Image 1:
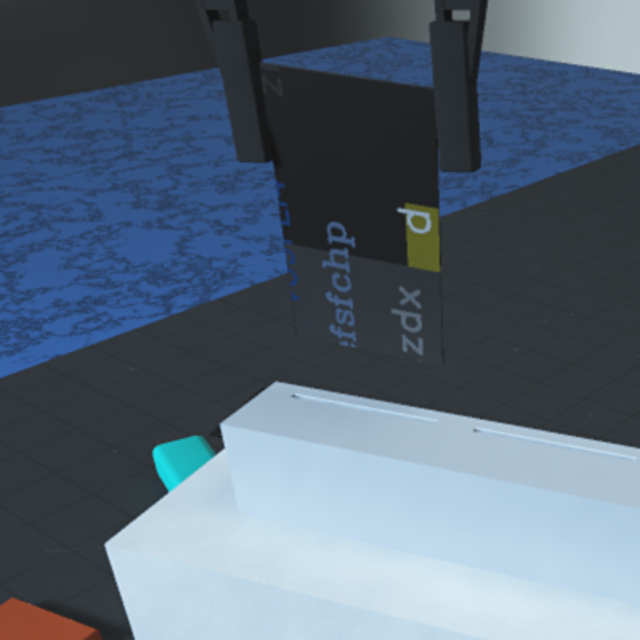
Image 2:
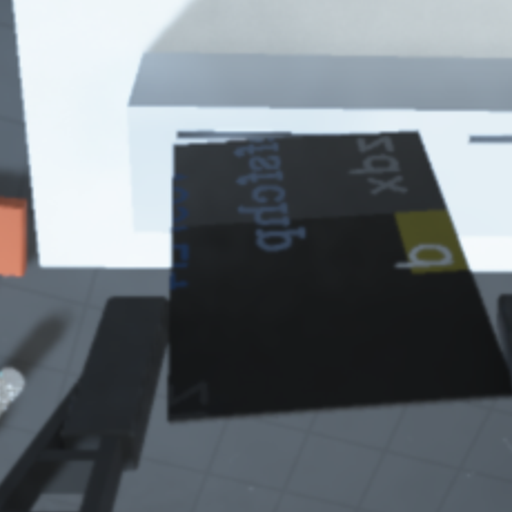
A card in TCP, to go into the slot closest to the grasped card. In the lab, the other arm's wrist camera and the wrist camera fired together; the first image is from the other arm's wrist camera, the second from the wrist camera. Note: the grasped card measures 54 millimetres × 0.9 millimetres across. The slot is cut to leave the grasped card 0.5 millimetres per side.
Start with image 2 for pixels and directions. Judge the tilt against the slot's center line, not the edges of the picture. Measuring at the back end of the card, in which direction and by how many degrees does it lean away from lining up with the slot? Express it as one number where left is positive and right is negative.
-4°

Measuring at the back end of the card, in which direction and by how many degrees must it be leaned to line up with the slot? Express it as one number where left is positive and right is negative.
+4°

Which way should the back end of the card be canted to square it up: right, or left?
It should be canted left.

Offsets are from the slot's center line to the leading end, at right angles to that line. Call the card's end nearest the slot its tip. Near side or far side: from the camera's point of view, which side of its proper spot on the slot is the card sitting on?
Near side

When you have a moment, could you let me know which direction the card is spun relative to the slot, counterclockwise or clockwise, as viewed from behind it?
Counterclockwise

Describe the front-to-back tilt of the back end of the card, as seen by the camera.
Leaning away from the camera

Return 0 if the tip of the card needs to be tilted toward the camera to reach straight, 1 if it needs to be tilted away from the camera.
1

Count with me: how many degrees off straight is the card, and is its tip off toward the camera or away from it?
4 degrees, toward the camera.
